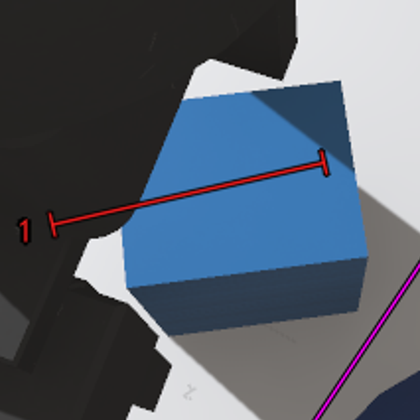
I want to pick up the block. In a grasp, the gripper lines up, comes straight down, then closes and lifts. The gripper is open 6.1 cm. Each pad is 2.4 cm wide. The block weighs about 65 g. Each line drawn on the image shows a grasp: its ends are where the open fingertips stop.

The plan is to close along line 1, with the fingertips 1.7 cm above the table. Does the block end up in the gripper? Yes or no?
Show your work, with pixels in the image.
Open fingertips: (52, 224) and (324, 162)
Way in: a finger hits the block at (352, 152).
Answer: No
